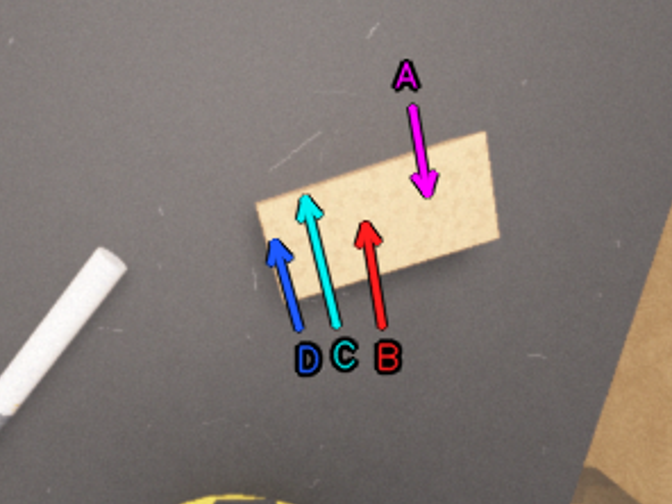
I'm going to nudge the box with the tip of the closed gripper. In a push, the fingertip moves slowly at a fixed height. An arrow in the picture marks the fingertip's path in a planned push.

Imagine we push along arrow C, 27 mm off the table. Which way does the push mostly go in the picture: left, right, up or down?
up

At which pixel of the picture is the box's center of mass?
(369, 219)

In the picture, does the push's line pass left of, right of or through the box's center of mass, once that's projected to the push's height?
Left of it

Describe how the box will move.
It slides, and turns clockwise by about 45° (seen from above).
